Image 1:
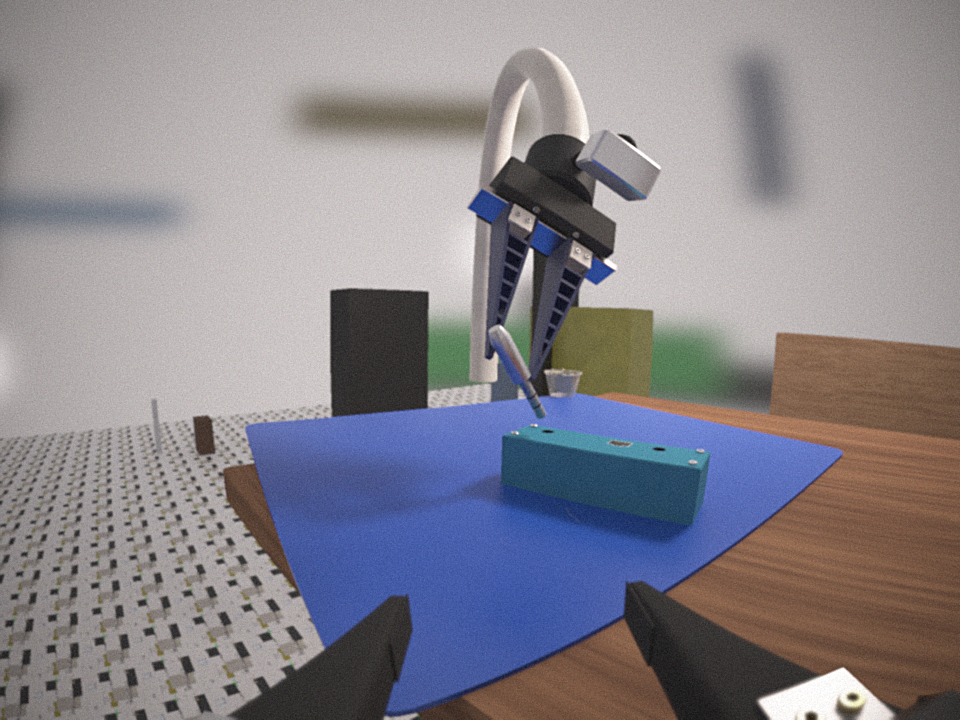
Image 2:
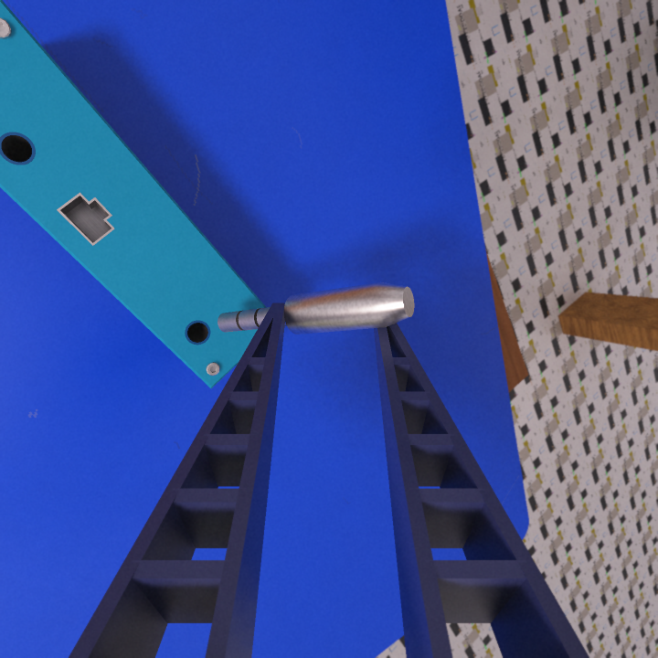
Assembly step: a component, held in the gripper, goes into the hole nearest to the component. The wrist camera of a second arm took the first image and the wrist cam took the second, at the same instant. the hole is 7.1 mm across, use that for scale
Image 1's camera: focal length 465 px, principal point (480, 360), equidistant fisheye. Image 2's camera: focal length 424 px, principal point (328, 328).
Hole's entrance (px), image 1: (548, 431)
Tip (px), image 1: (542, 416)
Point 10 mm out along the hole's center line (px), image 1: (548, 416)
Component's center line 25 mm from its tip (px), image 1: (525, 384)
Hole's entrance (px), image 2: (197, 332)
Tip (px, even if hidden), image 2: (222, 322)
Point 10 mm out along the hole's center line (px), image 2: (202, 337)
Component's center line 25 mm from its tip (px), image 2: (282, 316)
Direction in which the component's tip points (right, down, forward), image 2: [-0.85, 0.07, 0.53]
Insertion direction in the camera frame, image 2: [-0.44, -0.16, 0.88]
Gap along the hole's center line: 11.2 mm
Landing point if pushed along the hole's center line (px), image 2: (215, 318)
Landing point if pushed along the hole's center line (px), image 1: (541, 434)

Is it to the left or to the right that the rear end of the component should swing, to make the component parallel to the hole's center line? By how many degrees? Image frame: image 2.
32.5° left

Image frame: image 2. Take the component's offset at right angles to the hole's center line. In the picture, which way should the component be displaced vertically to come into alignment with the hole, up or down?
Down

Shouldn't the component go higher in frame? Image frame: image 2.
No

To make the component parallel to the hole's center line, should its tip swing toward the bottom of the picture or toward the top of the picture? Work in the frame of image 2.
Up

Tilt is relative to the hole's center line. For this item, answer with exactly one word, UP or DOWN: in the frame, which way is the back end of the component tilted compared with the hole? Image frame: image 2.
UP

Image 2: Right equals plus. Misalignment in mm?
6.4 mm

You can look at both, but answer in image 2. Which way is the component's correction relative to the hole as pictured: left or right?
Left
